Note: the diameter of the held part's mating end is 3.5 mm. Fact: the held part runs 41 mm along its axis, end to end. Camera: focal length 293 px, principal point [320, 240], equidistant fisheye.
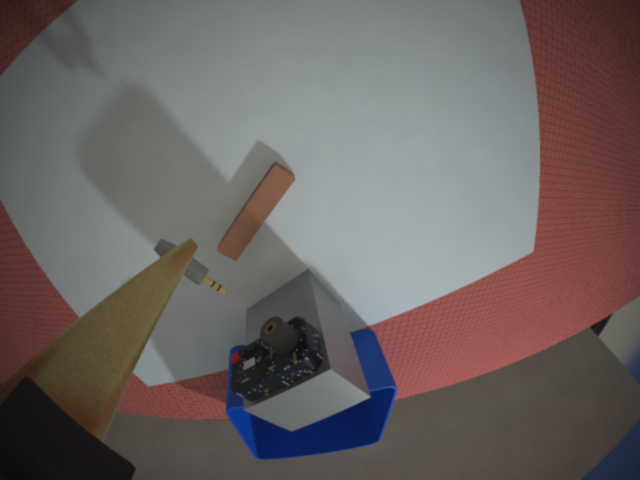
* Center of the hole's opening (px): [270, 328]
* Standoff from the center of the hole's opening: 33 mm
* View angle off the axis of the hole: 56°
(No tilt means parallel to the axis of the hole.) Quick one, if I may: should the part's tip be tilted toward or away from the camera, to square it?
Away
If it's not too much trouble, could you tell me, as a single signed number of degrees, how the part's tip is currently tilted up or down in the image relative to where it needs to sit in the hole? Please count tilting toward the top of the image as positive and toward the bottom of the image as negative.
+7°
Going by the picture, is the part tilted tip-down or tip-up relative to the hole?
tip-up
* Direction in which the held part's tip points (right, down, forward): [0.67, 0.59, 0.45]
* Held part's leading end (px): [226, 292]
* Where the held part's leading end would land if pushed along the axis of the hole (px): [270, 329]
